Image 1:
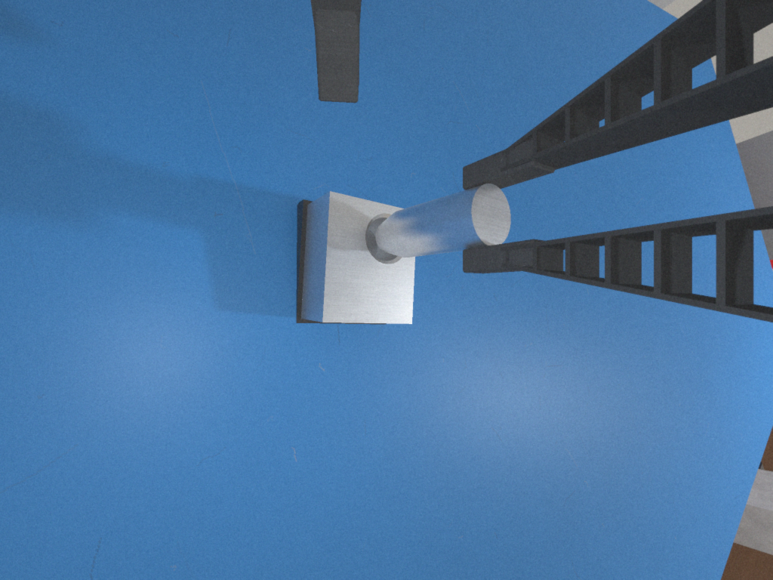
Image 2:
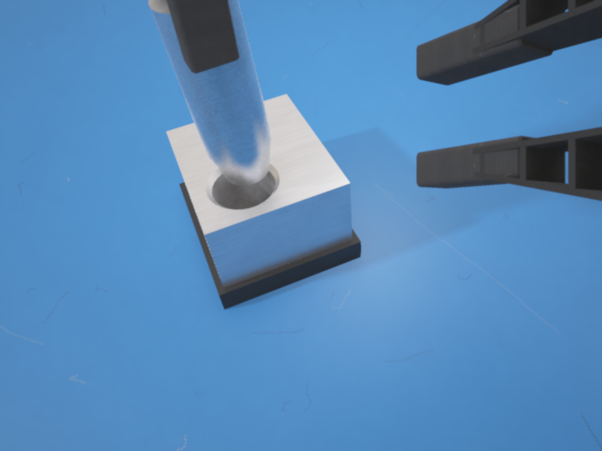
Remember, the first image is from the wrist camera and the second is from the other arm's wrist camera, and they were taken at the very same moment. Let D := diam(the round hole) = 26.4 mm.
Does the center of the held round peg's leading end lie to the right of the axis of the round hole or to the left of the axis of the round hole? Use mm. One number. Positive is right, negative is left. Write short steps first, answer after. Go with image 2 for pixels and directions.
Tip at (247, 170), round hole at (242, 182)
Gap along the axis ≈ 5.4 mm
Pushed straight in, it lands at (249, 179)
Its miss has a component of 7.5 px right
Scale that way ≈ 2.46 px/mm
Offset = 7.5 / 2.46 = 3.0 mm
So: 3.0

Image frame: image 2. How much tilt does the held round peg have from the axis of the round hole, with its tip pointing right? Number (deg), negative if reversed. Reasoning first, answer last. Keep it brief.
Tip at (247, 170)
30 mm back along its center line: (228, 108)
If it were straight, that would be at (232, 107)
The difference has a component of 5.0 px left
At about 2.8 px/mm, that's 5.0 / 2.8 = 1.8 mm
Its tail end leans asin(1.8 / 30) = 3° that way, so its tip points right
So: 3

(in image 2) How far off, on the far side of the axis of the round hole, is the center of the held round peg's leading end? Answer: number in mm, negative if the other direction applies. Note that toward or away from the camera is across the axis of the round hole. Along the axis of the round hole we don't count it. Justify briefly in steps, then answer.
Image 2: tip at (247, 170), round hole at (242, 182)
Image 1: tip at (387, 237), round hole at (387, 238)
Let g be the gap along the axis, d the offset away from image 2's camera, and s the offset to the right in image 2
s ≈ 3.0 mm
In image 2 it looks 4.6 mm out along the axis: 0.75 g + 0.66 d - 0.01 s = 4.6
In image 1 it looks 0.5 mm out along the axis: 0.56 g - 0.39 d - 0.73 s = 0.5
Solving: g = 5.4 mm, d = 0.9 mm
So: 0.9
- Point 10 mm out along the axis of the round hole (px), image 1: (396, 236)
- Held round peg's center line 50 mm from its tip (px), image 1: (451, 223)
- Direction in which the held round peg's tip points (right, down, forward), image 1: [-0.59, 0.00, 0.81]
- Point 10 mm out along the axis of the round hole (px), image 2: (238, 164)
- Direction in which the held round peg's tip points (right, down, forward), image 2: [0.15, 0.65, 0.75]
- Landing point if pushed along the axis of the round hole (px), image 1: (382, 238)
